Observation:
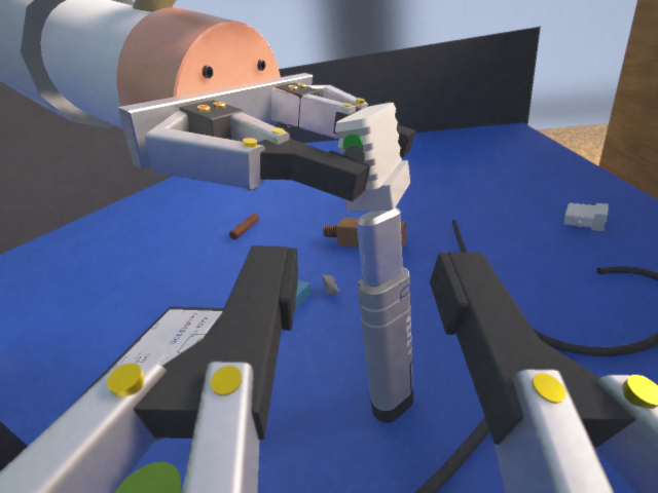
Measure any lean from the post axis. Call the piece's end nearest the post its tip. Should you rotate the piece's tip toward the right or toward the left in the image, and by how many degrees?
Toward the left, 4°
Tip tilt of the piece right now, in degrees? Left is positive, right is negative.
-4°
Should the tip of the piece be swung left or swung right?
It should be swung left.
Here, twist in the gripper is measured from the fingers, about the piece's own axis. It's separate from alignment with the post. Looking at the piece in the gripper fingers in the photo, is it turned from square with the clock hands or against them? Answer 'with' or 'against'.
against
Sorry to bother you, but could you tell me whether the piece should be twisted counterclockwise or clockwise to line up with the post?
Clockwise
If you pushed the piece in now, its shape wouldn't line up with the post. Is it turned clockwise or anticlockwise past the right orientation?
It's turned anticlockwise past it.
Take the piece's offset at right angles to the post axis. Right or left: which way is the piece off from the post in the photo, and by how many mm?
Right, 1.3 mm
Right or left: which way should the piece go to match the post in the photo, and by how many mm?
Left, 1.3 mm
